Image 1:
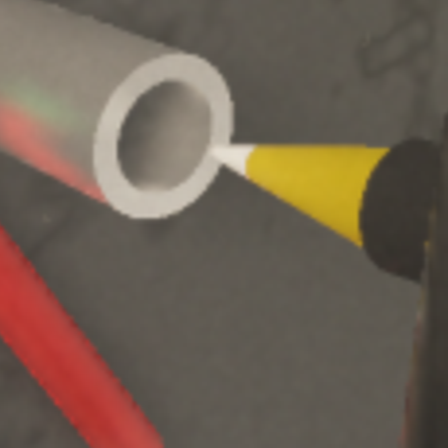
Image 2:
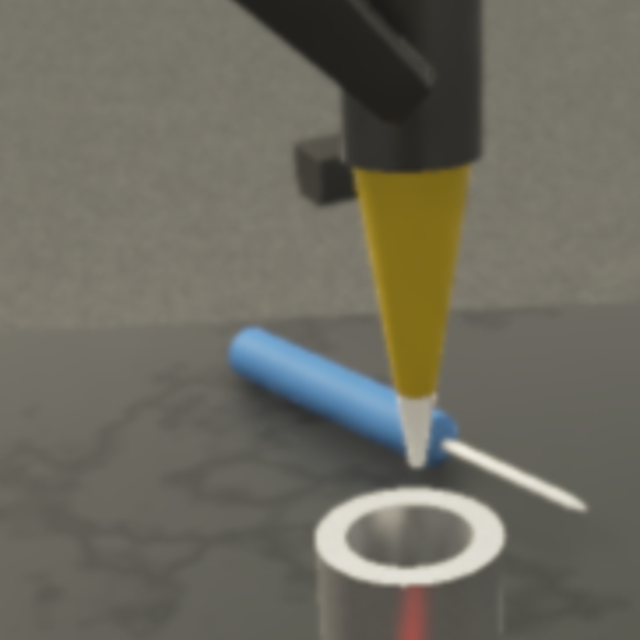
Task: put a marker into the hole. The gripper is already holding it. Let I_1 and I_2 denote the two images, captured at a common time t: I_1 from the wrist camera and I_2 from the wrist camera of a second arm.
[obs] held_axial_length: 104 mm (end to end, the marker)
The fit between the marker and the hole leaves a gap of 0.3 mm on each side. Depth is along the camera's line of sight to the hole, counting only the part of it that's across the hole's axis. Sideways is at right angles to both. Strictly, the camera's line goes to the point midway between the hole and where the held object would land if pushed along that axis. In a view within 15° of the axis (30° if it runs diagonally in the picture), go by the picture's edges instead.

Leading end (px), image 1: (216, 151)
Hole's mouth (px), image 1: (166, 136)
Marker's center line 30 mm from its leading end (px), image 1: (374, 196)
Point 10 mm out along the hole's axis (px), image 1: (212, 156)
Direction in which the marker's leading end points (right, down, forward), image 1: [-0.72, -0.07, 0.70]
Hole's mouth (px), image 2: (409, 535)
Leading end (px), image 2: (417, 464)
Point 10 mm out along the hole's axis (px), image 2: (408, 461)
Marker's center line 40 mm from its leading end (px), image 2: (411, 114)
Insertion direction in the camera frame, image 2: [0.05, 0.80, 0.59]
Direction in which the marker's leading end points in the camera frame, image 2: [0.05, 0.86, 0.50]
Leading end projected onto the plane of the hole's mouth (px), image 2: (418, 534)
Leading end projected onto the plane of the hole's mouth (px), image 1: (172, 132)
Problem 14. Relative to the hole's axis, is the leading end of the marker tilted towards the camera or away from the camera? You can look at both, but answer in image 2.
Towards
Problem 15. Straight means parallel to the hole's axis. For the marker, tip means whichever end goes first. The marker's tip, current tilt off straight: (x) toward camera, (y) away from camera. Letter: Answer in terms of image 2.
x
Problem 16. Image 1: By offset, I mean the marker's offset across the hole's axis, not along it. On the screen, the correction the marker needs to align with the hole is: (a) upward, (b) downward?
(b) downward
